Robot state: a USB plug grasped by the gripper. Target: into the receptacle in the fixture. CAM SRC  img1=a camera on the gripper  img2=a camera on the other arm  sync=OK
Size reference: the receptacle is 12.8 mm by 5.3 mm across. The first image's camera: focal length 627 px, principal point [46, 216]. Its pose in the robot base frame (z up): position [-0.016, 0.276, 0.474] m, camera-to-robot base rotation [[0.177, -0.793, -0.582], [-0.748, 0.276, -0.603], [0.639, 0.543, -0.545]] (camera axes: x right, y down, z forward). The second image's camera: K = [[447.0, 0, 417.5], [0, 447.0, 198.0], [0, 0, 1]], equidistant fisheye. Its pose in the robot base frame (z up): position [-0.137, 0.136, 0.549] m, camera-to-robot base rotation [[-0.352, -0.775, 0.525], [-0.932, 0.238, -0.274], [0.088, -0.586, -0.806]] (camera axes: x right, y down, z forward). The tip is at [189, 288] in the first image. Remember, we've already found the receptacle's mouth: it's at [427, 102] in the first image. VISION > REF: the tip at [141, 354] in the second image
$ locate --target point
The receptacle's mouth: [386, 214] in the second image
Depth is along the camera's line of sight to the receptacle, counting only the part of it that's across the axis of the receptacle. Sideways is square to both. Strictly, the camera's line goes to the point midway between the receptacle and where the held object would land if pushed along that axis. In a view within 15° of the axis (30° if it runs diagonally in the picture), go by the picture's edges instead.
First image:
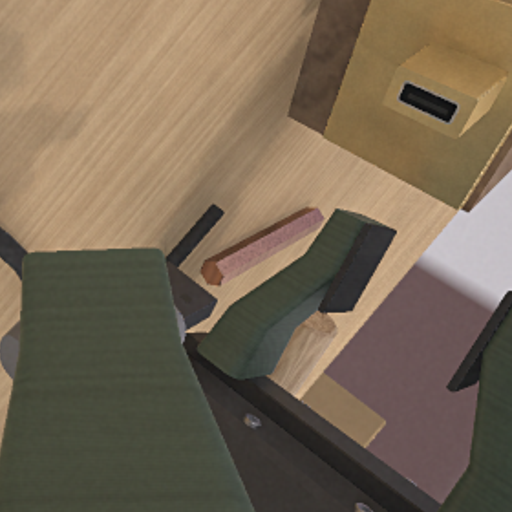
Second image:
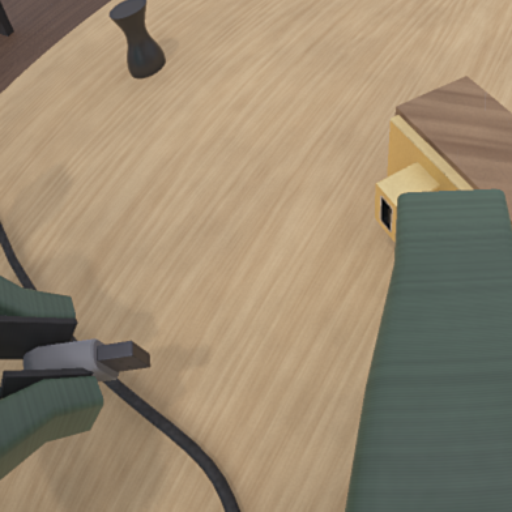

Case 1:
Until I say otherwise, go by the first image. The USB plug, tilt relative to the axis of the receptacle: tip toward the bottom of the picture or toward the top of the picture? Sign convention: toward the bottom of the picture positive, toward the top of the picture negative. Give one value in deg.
7
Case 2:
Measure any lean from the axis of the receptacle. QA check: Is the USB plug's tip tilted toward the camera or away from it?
The tip is tilted 19° away from the camera.
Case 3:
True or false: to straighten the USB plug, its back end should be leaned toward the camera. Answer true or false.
false
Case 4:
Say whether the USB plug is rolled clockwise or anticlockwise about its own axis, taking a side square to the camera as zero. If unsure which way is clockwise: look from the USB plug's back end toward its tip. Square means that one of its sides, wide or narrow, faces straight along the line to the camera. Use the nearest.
anticlockwise
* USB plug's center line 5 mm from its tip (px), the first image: [172, 296]
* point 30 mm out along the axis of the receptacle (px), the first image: [356, 159]
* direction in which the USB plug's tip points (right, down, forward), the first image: [0.74, -0.24, 0.63]
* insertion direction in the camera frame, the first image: [0.77, -0.50, 0.40]
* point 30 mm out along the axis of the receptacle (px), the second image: [301, 263]
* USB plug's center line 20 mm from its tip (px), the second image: [85, 362]
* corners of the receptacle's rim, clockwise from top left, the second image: [381, 196], [391, 208], [390, 231], [380, 219]
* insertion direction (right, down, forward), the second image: [0.79, -0.46, 0.42]
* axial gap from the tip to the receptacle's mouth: 84 mm
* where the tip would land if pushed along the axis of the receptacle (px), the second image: [384, 214]
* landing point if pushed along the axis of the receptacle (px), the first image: [425, 98]
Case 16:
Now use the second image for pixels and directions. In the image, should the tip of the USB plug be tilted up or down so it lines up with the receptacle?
up
